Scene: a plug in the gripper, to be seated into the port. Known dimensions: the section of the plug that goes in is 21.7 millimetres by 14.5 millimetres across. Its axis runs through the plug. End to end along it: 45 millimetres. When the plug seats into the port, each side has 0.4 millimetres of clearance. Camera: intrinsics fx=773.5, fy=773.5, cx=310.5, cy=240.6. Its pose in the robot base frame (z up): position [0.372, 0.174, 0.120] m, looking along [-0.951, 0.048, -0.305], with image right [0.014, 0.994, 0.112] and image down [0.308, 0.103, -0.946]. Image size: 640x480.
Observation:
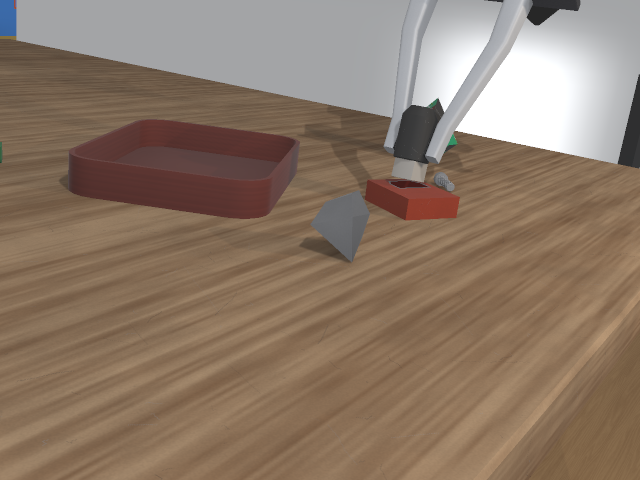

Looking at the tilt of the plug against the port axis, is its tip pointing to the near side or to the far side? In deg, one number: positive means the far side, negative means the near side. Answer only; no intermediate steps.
-11.4
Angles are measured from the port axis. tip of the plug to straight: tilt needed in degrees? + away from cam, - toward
+11.4°
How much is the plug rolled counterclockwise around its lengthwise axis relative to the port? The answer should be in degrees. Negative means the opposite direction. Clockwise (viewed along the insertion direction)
29.3
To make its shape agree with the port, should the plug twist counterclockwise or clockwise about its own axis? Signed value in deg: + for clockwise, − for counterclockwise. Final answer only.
29.3
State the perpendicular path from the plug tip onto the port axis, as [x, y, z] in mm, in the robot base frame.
[-1.3, 1.1, 0.0]
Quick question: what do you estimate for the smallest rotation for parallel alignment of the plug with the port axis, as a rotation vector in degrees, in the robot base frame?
[6, 11, 0]
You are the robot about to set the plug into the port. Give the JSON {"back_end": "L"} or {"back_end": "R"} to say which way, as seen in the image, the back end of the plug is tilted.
{"back_end": "R"}
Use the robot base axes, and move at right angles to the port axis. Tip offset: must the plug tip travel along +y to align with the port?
yes
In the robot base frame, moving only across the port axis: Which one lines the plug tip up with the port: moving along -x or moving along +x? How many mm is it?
Unclear from this view: probably between 6.0 mm -x and 4.0 mm +x. A closer look or another angle would help.
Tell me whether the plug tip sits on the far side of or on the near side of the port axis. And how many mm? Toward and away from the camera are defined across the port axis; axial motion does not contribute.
Unclear from this view: somewhere between 6.0 mm to the near side and 6.0 mm to the far side. A closer look or another angle would help.
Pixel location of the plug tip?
(406, 179)
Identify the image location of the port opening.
(407, 184)
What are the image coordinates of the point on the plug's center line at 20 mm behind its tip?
(413, 147)
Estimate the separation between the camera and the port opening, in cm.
48.7 cm
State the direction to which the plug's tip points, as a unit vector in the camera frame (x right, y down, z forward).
[-0.21, 0.97, 0.12]
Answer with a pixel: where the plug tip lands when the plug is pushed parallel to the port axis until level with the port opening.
(405, 184)
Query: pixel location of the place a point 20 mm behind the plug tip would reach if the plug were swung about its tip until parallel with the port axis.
(411, 147)
